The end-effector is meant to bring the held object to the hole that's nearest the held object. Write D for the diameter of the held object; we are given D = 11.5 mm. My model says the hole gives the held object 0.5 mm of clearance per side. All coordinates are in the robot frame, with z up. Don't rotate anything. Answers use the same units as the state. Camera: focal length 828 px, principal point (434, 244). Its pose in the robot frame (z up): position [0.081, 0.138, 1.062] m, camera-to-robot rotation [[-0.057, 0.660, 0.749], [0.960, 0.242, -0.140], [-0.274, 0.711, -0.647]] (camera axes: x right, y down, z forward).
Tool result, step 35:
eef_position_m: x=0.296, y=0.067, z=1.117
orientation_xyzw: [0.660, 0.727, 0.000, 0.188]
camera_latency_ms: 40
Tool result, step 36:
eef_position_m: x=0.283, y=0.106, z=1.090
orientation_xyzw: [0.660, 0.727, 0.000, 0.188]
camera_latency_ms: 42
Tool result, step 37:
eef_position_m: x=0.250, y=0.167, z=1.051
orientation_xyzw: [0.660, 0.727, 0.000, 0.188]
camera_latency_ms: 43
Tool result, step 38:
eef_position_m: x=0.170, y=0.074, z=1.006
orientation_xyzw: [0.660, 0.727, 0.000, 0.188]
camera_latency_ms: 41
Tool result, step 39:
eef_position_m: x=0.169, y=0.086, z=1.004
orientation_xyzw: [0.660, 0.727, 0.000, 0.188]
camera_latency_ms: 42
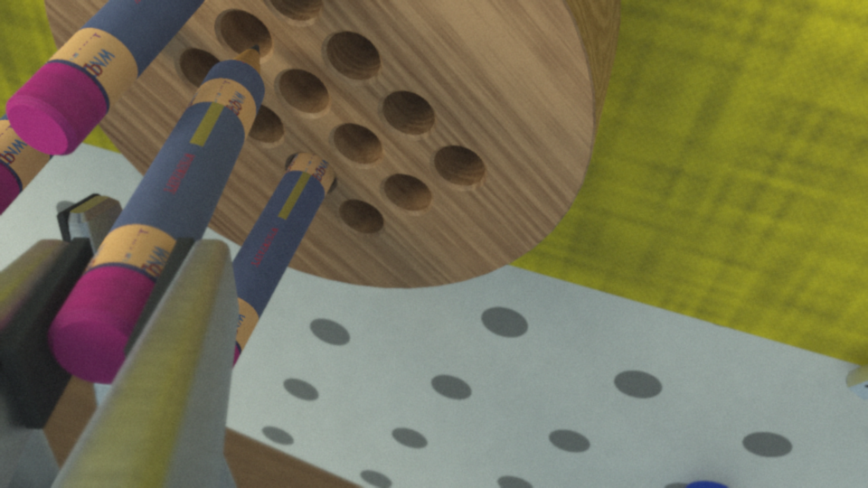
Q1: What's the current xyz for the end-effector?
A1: x=0.169, y=0.086, z=1.004
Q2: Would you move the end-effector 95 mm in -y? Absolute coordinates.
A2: x=0.169, y=-0.009, z=1.004
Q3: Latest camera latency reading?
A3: 42 ms
